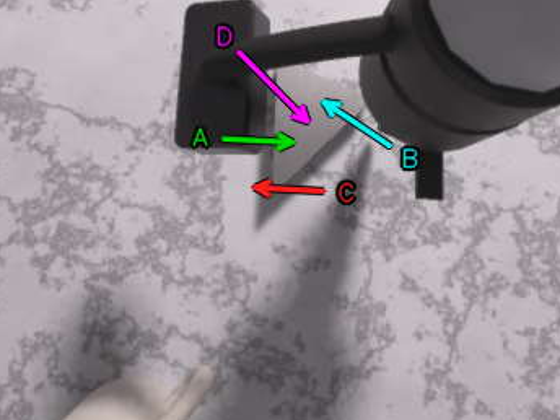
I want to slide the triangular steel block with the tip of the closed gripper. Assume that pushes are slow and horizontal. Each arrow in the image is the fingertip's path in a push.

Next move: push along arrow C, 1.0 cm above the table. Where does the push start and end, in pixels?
From (322, 191) to (255, 187)

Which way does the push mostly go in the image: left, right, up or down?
left

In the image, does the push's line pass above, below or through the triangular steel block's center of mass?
Below it

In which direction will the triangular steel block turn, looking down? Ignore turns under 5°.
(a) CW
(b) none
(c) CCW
a
